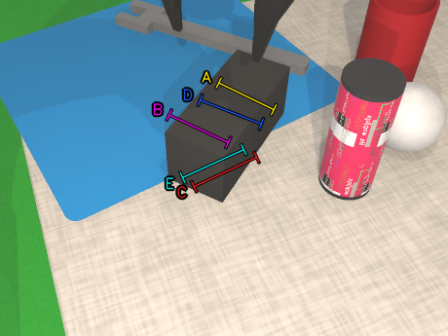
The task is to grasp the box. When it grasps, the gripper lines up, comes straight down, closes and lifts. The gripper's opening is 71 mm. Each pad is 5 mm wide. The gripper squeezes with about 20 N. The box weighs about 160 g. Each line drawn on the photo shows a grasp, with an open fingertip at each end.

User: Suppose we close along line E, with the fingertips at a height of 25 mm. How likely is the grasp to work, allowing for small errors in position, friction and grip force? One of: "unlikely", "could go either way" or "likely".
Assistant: unlikely
